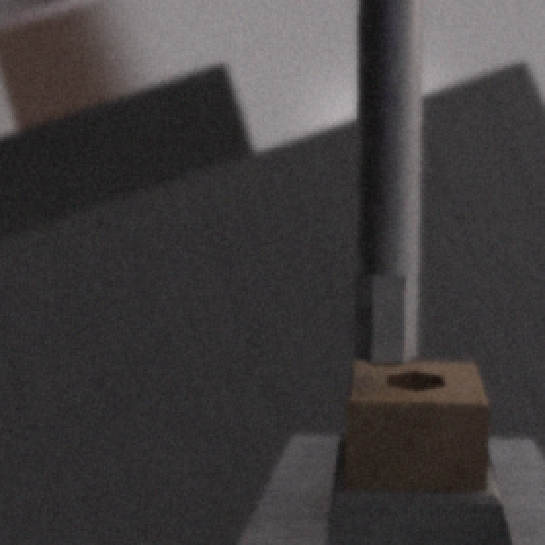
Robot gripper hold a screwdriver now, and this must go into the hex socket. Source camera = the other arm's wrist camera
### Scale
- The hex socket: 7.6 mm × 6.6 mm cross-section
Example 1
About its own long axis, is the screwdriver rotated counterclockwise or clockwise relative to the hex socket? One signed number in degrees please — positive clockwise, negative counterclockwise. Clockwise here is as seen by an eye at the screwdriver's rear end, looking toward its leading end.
24
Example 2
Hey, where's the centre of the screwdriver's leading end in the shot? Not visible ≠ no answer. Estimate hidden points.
(385, 360)
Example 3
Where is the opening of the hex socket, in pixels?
(415, 380)
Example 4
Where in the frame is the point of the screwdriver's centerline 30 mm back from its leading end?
(389, 90)
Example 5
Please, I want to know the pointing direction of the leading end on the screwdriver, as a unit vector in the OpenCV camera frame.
[-0.01, 0.99, 0.11]
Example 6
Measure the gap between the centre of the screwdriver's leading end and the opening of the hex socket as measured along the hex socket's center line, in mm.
2.3 mm
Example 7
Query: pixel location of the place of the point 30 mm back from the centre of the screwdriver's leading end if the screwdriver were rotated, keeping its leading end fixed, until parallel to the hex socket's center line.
(389, 89)
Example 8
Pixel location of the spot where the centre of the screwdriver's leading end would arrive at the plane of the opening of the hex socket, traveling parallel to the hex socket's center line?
(385, 379)
